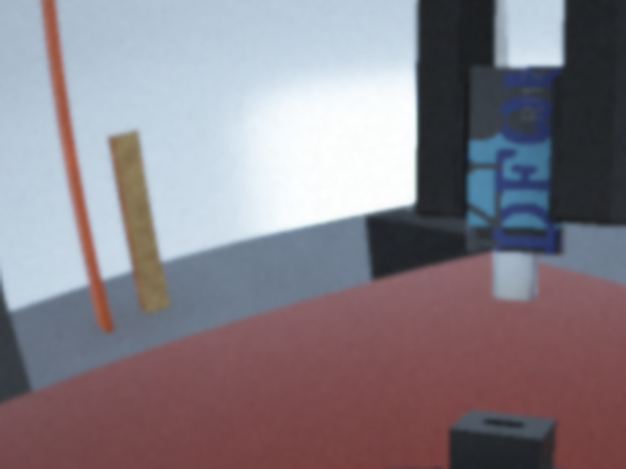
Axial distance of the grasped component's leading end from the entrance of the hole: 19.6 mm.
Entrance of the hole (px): (503, 423)
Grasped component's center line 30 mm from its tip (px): (519, 97)
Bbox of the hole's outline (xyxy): [482, 419, 525, 427]
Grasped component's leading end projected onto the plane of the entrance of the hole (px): (510, 423)
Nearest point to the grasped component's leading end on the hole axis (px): (507, 298)
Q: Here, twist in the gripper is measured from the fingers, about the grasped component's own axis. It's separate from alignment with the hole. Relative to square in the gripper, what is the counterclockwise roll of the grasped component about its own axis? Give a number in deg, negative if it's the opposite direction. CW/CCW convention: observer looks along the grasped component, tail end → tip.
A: 18
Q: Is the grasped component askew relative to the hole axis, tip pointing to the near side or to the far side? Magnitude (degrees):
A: 0°
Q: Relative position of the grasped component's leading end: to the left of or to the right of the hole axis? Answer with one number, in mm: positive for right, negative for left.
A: 1
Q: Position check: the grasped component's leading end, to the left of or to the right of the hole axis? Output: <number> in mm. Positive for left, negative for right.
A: -1
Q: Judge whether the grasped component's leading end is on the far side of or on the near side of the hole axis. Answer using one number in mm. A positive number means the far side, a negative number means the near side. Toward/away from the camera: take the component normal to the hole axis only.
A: 0
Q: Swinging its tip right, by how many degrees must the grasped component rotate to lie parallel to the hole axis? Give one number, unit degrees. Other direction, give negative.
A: 0
